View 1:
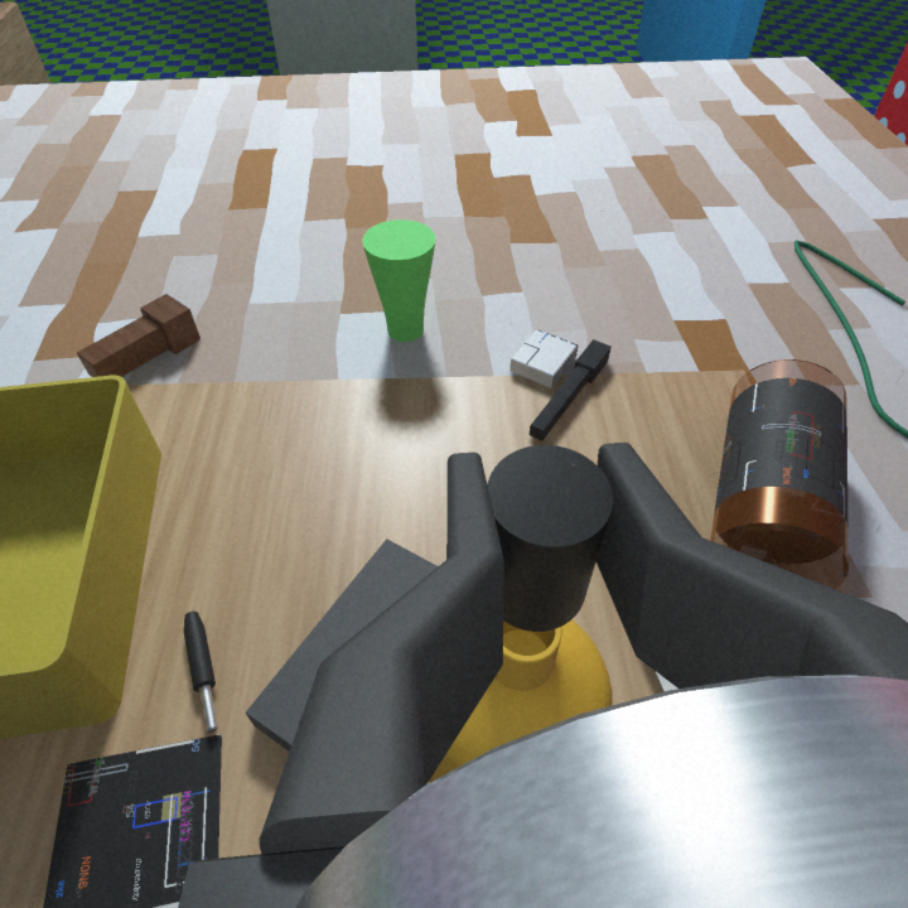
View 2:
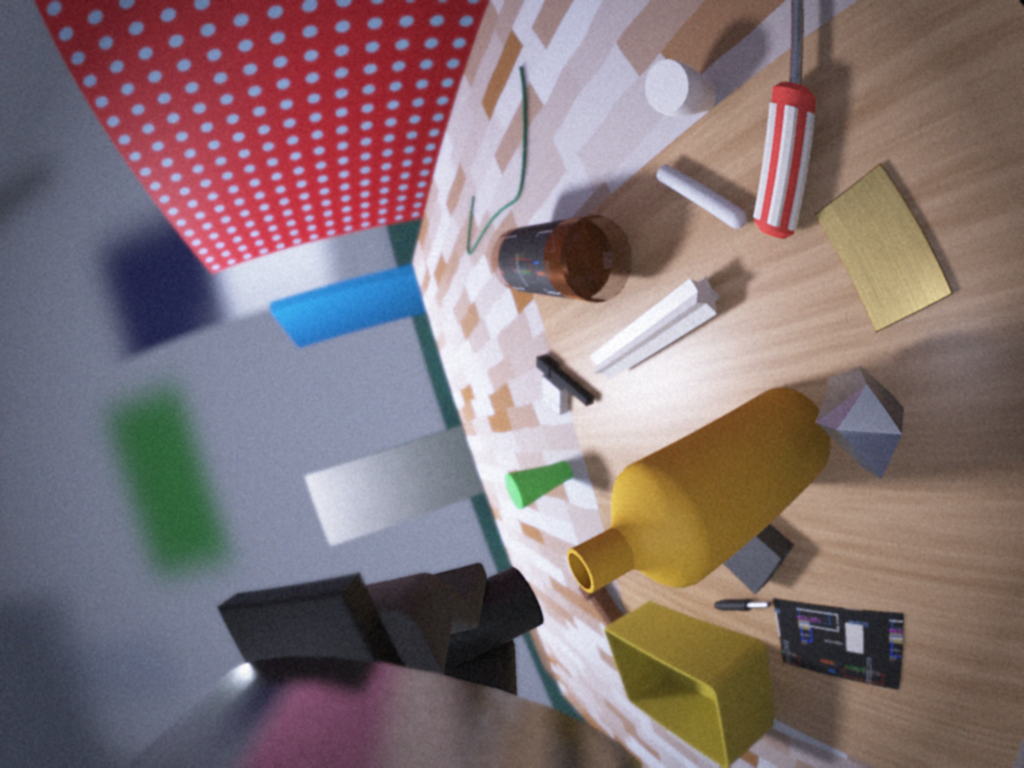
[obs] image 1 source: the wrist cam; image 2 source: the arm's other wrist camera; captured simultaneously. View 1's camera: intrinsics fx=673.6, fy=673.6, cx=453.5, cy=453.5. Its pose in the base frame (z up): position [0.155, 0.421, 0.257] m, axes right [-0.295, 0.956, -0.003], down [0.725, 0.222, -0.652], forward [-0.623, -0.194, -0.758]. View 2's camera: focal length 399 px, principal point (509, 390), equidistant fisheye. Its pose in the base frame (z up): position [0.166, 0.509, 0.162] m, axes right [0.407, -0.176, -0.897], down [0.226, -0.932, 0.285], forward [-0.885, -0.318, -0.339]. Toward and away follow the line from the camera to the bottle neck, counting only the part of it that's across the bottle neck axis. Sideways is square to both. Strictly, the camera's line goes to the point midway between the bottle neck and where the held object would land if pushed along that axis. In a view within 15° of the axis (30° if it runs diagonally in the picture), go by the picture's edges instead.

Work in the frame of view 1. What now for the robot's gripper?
It's lined up and straight, so slide it straight on.
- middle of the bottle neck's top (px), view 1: (525, 627)
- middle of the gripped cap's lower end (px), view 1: (534, 584)
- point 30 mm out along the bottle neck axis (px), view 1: (538, 553)
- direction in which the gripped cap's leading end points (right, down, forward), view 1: [0.01, 0.63, 0.77]
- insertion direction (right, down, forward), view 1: [0.00, 0.65, 0.76]
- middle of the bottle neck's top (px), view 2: (579, 571)
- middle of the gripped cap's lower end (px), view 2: (527, 595)
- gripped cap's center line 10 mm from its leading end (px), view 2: (497, 609)
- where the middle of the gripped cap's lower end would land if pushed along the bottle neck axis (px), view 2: (578, 570)
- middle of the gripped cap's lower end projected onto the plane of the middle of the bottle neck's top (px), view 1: (526, 625)
